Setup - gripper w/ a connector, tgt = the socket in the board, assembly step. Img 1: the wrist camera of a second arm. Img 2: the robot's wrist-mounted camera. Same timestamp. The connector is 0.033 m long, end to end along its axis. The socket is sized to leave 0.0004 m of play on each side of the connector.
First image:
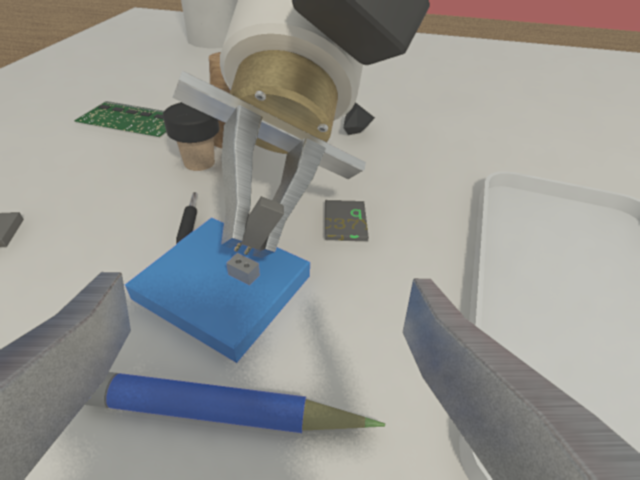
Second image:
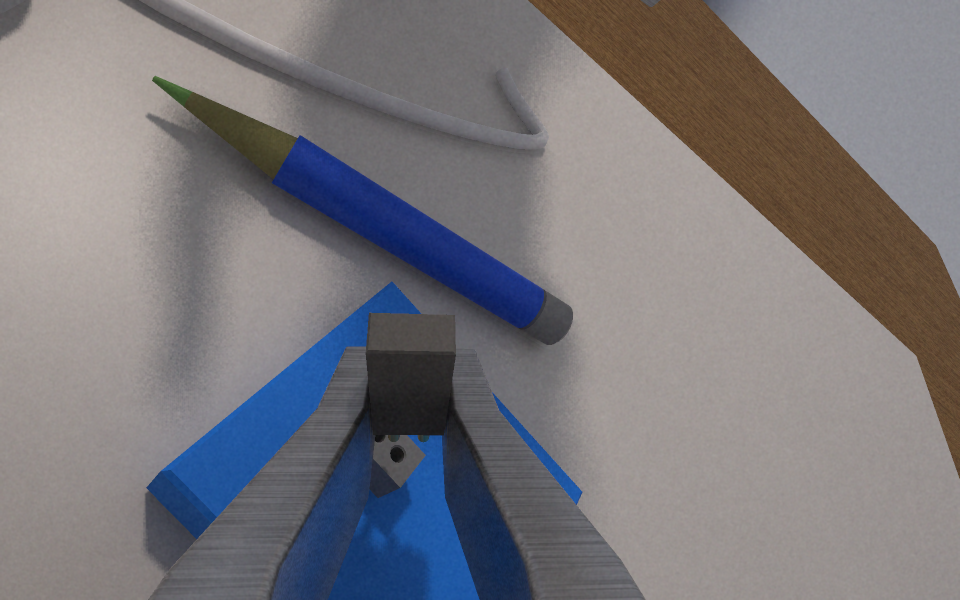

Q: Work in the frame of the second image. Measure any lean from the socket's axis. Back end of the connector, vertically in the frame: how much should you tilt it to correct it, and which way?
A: 20°, down

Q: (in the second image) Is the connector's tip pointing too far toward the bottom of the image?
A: Yes

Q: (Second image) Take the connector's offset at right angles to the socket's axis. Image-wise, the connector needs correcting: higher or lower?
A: Higher

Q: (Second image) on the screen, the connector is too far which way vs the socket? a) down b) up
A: a

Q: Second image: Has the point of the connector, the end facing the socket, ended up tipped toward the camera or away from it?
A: Away from it

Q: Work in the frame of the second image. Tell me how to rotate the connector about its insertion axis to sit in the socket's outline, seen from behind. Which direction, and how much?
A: Clockwise, 37 degrees
